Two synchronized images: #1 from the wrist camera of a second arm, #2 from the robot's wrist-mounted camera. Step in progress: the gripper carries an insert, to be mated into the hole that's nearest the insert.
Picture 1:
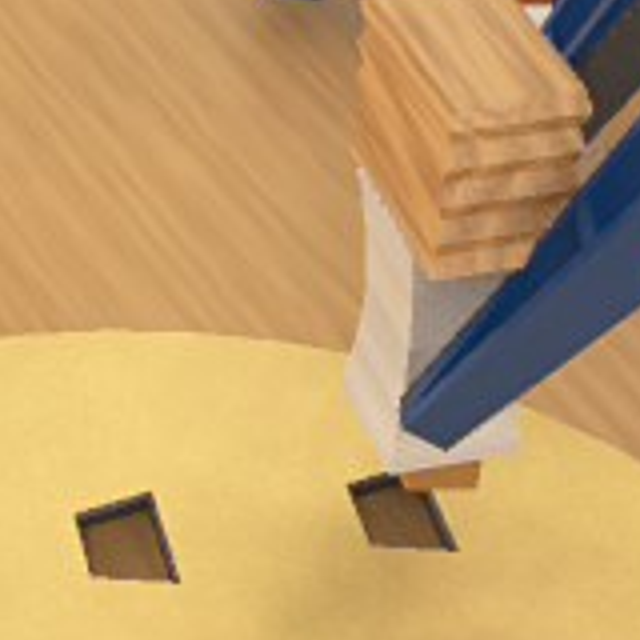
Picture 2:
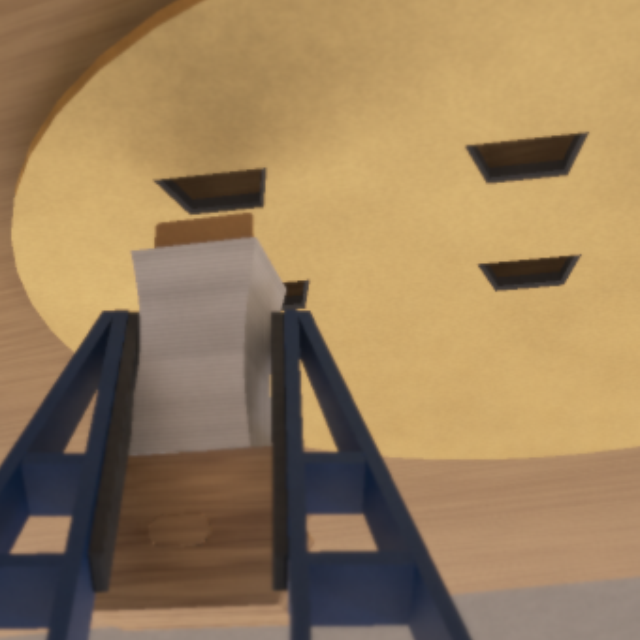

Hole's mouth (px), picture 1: (398, 510)
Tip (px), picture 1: (423, 459)
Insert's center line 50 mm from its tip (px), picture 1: (474, 39)
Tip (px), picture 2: (212, 230)
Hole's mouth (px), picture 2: (218, 193)
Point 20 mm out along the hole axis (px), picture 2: (214, 326)
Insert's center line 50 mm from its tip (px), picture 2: (195, 615)
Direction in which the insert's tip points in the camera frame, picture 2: [0.01, -0.93, 0.37]
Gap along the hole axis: 7.0 mm
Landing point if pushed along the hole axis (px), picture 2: (214, 185)
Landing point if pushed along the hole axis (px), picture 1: (415, 508)
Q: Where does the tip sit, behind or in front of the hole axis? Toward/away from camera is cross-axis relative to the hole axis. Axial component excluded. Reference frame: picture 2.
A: In front
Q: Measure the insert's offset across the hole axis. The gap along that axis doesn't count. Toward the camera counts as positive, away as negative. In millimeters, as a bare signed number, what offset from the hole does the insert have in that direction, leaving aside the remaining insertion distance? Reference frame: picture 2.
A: 1.9
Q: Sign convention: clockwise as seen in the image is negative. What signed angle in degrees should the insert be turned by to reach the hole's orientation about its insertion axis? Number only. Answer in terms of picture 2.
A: -3
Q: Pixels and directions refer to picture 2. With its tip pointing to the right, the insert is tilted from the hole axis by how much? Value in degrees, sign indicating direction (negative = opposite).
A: 1
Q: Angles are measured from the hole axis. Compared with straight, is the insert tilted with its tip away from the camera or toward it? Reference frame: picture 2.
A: It's tilted with its tip toward the camera.
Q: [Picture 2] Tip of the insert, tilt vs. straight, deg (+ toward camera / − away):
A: 2°
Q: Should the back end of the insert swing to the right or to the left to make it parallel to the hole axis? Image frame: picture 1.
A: Right
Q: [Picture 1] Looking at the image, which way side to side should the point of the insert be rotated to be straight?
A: Left
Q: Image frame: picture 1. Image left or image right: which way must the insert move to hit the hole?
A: Image left
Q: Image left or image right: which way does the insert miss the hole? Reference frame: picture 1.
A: Image right
